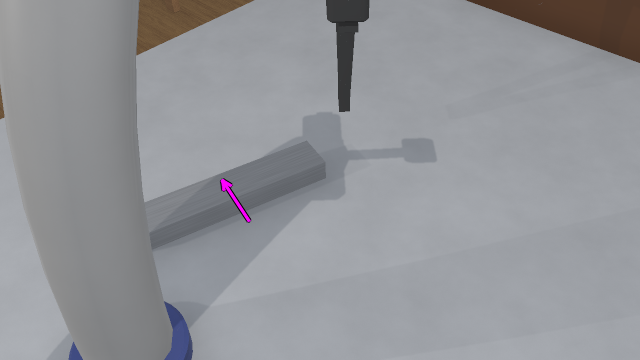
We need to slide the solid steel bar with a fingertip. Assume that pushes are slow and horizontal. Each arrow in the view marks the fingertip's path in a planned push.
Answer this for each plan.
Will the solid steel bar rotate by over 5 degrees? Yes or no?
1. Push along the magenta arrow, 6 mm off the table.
Yes
